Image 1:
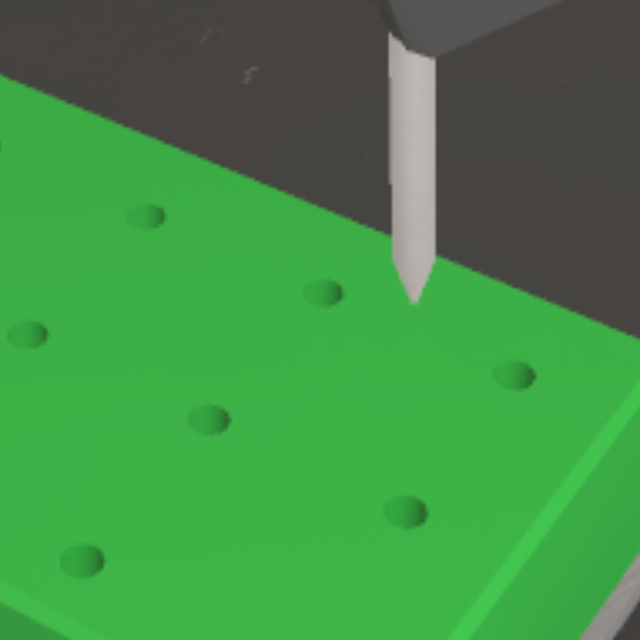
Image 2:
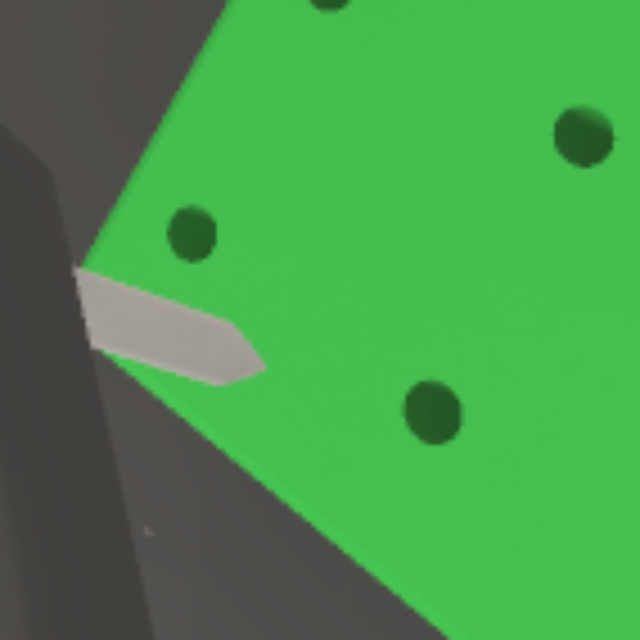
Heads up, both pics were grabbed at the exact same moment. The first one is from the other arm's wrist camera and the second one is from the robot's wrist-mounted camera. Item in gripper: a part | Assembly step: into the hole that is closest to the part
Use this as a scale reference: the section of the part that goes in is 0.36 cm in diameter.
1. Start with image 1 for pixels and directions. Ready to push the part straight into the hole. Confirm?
No. Tilt the part's rear end 3.4° right and 3.1° away from the camera, pivoting on its tip. Move the part 0.7 mm right. Then slide it straight in.
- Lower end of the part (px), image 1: [414, 301]
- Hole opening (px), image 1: [405, 511]
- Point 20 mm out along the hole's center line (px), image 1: [418, 357]
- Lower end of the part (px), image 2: [261, 366]
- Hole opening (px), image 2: [432, 412]
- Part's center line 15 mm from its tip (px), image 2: [134, 324]
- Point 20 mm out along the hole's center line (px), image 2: [314, 389]
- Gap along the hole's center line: 26.9 mm
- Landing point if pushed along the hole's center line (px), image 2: [427, 399]
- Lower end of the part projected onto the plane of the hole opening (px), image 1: [397, 514]
